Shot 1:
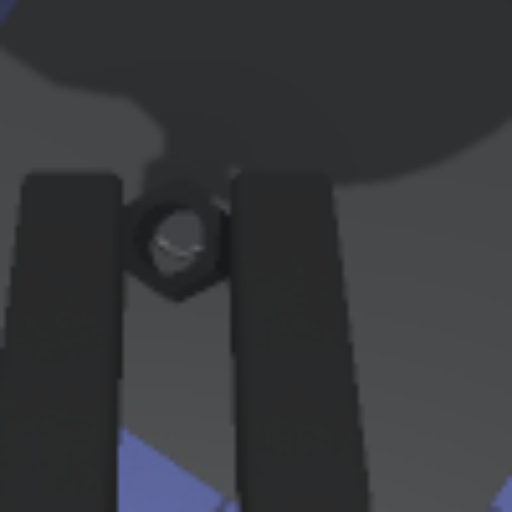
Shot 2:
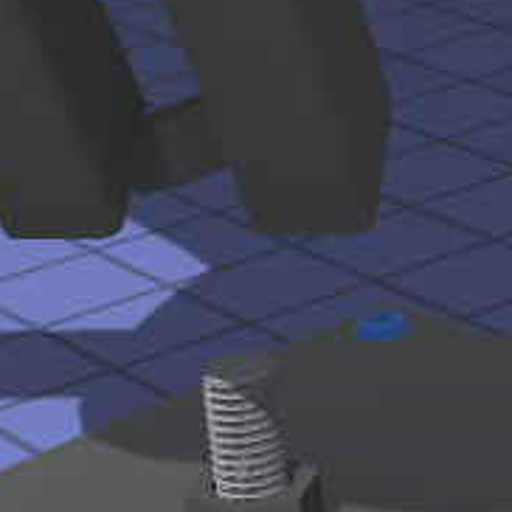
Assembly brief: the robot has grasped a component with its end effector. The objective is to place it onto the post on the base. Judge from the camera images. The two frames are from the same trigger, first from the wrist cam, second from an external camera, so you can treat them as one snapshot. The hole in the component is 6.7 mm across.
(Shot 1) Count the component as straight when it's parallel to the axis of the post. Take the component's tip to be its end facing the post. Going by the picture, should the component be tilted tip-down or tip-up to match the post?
tip-up
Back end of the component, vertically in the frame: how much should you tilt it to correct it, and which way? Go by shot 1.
7°, down
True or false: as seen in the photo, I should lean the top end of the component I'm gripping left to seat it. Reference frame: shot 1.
False
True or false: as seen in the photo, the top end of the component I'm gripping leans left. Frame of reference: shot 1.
True
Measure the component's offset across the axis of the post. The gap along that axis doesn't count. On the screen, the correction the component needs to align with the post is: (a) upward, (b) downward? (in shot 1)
(a) upward
